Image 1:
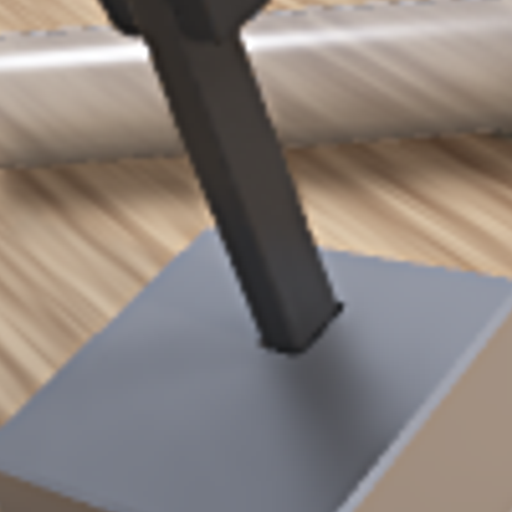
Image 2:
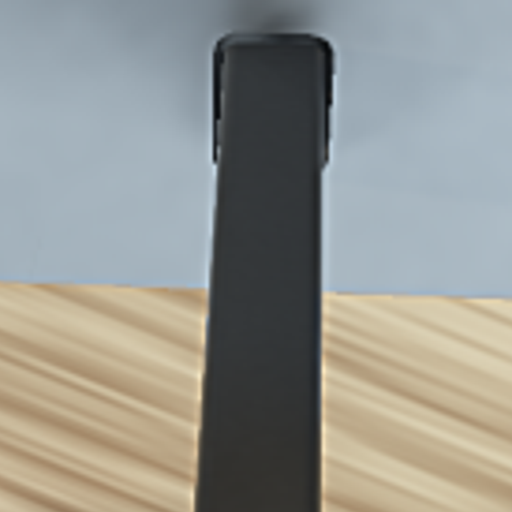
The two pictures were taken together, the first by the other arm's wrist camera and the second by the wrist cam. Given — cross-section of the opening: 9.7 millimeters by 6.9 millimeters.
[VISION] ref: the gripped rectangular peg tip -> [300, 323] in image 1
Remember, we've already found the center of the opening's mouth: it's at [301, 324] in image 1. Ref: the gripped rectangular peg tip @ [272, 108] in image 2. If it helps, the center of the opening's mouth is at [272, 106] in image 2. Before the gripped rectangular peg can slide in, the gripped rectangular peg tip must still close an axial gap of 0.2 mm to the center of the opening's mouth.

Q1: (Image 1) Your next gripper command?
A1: It's lined up and straight, so slide it straight in.

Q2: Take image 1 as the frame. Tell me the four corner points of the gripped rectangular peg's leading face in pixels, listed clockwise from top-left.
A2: [302, 296], [341, 304], [299, 352], [259, 342]

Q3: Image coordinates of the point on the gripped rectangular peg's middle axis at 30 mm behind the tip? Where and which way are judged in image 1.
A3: [214, 97]

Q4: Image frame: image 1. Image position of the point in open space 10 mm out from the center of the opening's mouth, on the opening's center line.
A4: [274, 254]

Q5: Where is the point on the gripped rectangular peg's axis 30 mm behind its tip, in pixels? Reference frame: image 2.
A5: [259, 449]

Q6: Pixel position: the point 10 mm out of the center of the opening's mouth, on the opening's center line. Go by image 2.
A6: [268, 207]

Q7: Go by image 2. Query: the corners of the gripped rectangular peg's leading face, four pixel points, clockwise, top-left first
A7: [224, 42], [324, 45], [318, 172], [221, 168]

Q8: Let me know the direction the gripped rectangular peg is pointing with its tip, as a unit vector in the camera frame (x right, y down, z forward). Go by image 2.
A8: [0.03, -0.72, 0.70]

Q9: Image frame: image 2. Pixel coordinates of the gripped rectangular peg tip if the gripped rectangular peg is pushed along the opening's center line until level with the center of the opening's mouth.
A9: [272, 107]

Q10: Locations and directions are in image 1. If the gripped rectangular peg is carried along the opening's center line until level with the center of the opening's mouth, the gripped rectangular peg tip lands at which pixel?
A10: [301, 324]
